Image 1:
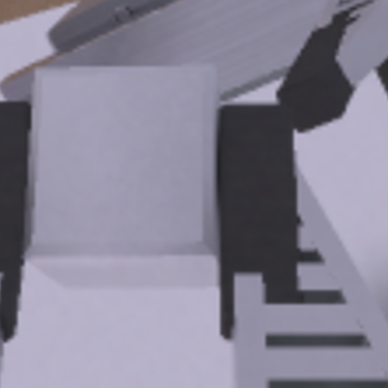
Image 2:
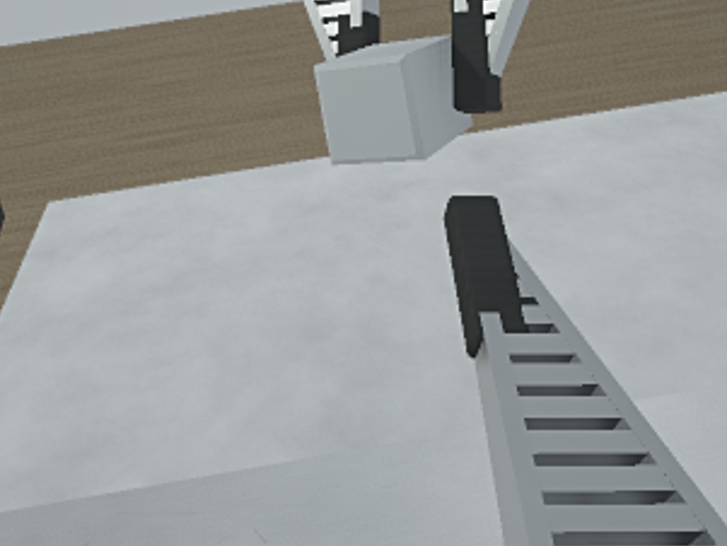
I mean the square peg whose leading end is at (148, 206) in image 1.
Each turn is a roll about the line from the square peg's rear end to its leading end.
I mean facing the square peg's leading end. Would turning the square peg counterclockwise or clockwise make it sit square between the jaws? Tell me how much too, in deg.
0 deg

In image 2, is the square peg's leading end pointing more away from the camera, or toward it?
Toward
